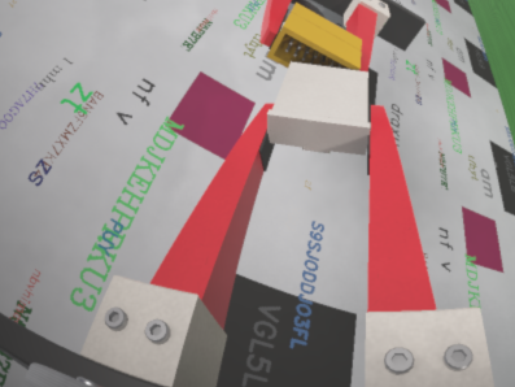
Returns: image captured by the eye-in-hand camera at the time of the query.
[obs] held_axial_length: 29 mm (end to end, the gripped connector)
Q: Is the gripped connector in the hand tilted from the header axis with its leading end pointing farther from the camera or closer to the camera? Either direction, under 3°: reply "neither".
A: neither
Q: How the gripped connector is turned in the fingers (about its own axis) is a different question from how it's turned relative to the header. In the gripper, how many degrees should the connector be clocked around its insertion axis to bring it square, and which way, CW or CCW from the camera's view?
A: 8° CCW
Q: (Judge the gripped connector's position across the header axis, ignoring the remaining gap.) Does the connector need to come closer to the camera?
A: Yes.
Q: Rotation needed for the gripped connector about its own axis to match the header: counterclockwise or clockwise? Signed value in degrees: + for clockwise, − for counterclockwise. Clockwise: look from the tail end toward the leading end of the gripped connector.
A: 24
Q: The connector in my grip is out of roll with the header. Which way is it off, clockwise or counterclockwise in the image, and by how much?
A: Counterclockwise, by 24°.
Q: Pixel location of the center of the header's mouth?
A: (312, 62)
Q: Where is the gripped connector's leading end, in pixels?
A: (328, 78)
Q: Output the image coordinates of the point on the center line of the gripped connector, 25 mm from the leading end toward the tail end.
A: (318, 126)
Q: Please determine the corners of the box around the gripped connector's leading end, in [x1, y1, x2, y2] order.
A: [289, 61, 368, 94]
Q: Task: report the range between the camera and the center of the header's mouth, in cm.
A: 12.2 cm
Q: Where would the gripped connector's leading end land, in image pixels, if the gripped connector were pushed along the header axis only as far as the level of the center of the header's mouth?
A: (329, 71)
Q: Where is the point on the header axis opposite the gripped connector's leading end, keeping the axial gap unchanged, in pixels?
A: (310, 69)
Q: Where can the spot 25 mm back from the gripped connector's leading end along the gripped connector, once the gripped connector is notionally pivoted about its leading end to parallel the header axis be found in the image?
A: (318, 126)
